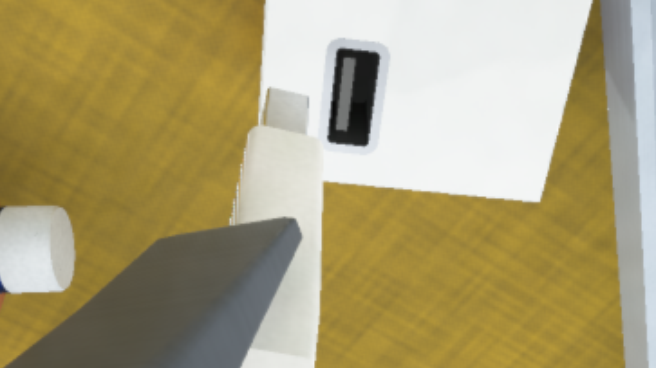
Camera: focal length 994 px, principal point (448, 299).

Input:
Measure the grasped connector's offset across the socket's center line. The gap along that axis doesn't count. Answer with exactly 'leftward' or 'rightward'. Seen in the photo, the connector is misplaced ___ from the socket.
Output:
leftward
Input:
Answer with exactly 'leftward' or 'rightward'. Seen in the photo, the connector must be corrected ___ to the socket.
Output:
rightward
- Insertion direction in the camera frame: [-0.09, -0.61, 0.79]
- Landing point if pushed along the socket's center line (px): (282, 92)
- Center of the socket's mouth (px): (353, 98)
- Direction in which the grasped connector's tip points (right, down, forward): [-0.08, -0.64, 0.77]
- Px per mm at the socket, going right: 8.3
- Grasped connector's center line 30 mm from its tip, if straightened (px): (261, 303)
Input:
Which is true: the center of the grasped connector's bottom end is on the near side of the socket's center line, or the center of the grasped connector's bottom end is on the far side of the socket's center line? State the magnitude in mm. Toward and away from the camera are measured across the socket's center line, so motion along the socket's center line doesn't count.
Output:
Near side, 0.2 mm
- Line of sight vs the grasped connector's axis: 30°
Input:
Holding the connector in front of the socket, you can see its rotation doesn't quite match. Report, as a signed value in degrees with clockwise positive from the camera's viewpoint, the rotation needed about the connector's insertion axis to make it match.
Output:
-8 degrees
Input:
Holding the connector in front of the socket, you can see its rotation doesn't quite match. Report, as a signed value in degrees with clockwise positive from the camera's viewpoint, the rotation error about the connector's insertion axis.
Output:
+8 degrees
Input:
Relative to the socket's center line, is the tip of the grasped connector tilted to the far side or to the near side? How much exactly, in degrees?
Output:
Near side, 2°
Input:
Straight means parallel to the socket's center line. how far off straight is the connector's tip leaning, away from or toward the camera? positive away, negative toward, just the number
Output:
-2°
